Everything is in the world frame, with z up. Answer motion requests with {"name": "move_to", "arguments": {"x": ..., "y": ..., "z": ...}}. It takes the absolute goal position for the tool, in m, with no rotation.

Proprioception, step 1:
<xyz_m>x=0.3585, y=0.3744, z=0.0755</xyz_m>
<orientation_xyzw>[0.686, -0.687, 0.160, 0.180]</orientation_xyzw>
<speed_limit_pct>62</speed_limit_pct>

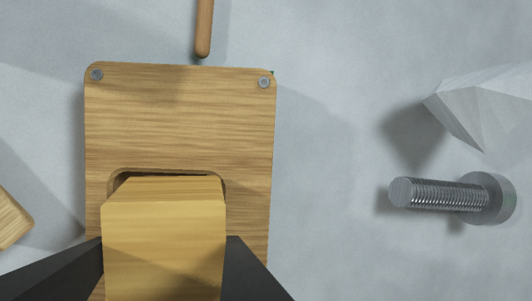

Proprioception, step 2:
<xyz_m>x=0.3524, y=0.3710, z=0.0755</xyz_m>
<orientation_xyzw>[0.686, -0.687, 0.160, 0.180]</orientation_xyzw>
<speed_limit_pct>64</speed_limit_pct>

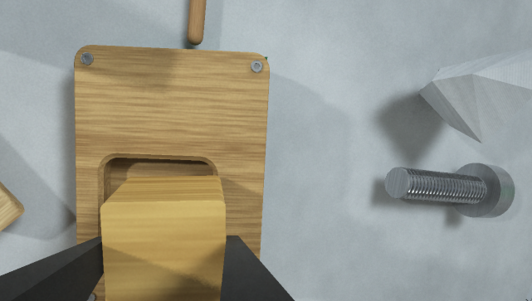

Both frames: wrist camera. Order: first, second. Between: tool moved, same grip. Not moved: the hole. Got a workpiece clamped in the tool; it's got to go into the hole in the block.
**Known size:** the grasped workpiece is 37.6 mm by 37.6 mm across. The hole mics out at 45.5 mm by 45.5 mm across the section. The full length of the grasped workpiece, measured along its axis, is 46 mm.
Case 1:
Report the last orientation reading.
[0.686, -0.687, 0.160, 0.180]
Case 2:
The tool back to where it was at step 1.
{"name": "move_to", "arguments": {"x": 0.3585, "y": 0.3744, "z": 0.0755}}
